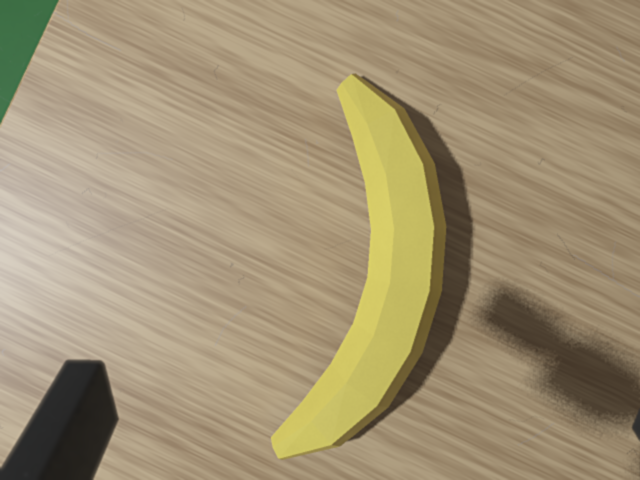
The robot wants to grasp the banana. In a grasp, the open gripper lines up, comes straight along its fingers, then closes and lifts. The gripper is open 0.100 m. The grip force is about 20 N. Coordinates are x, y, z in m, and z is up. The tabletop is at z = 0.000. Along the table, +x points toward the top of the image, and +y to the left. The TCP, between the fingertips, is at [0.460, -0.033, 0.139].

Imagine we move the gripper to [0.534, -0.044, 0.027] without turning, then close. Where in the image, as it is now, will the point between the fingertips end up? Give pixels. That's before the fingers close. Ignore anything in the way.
[377, 125]

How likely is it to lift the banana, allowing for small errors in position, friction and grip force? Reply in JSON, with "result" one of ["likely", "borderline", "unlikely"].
{"result": "unlikely"}

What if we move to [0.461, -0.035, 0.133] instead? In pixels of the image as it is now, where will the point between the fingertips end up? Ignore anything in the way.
[382, 378]

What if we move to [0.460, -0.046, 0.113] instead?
[421, 363]

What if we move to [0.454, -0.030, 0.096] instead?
[350, 371]

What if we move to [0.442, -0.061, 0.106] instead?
[476, 427]
